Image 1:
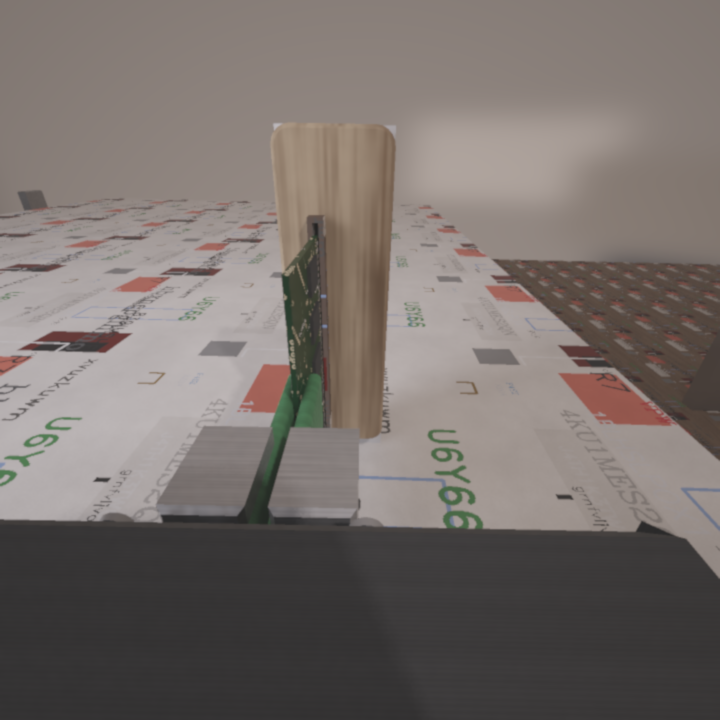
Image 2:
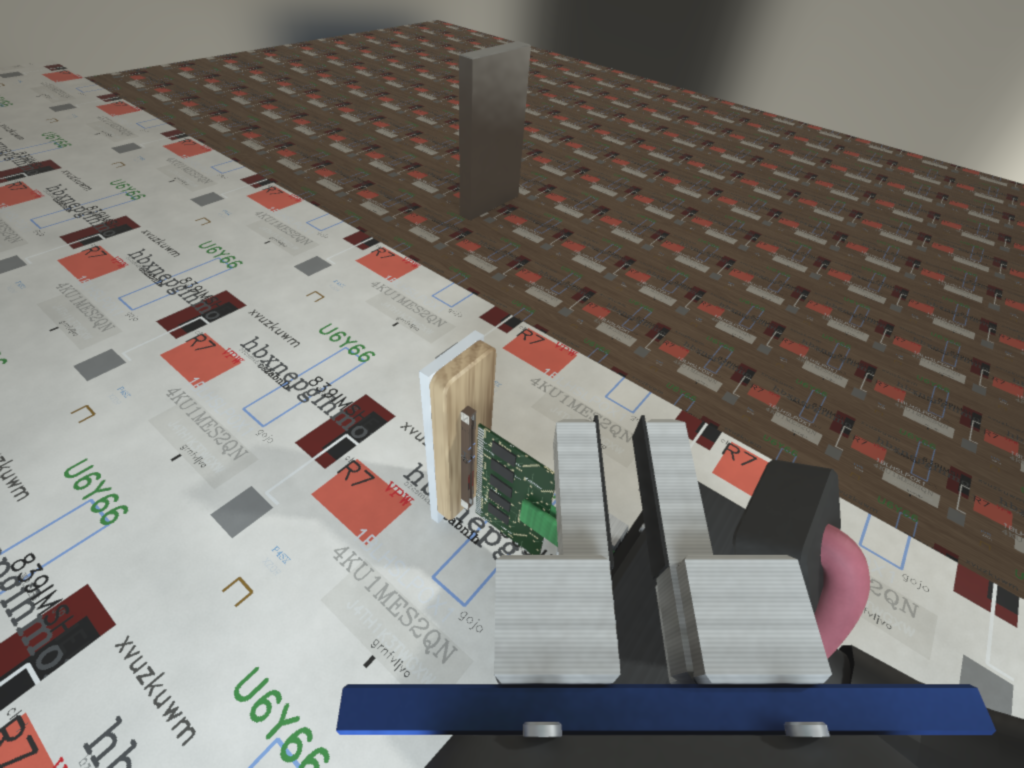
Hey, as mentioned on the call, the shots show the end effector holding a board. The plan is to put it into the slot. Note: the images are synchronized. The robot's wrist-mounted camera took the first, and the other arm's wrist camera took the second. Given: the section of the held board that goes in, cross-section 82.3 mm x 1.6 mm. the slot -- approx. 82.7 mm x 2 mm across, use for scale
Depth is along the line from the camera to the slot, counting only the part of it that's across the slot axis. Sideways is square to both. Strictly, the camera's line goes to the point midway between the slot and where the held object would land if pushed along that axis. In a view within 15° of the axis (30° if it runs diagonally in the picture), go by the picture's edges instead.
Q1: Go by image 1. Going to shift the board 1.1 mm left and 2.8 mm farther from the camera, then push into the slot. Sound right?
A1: Not yet. That move goes the wrong way. Move the board 1.1 mm left and 2.8 mm closer to the camera. Then guide it straight in.
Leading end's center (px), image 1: (320, 353)
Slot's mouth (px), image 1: (320, 341)
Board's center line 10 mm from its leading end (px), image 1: (316, 366)
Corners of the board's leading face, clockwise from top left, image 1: (312, 241), (317, 241), (325, 437), (322, 437)
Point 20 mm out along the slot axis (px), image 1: (313, 367)
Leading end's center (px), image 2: (477, 472)
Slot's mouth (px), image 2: (471, 465)
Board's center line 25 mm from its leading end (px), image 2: (513, 498)
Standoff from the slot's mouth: 4.0 mm
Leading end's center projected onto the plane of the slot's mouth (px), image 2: (471, 468)
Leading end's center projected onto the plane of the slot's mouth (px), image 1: (321, 348)

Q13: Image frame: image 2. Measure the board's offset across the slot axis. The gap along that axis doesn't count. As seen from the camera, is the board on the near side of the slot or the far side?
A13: far

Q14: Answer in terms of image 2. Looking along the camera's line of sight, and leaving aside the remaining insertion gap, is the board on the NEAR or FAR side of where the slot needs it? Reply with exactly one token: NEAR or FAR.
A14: FAR
